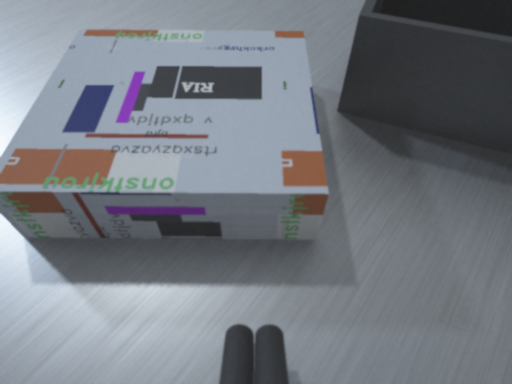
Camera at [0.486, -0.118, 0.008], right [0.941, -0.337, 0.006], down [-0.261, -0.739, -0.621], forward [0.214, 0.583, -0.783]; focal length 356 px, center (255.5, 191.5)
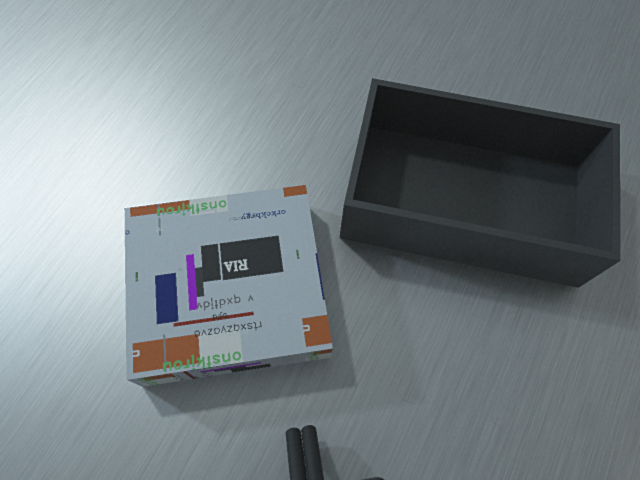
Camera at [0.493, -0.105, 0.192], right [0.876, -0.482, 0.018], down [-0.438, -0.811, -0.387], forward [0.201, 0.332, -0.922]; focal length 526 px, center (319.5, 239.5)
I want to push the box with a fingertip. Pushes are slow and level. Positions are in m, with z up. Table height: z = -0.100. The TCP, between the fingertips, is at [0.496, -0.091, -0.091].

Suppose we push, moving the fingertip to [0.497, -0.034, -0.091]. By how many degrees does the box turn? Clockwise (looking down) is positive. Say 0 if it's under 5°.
0

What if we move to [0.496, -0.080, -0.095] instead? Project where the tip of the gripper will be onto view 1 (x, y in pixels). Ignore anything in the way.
[242, 307]

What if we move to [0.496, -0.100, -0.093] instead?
[266, 375]
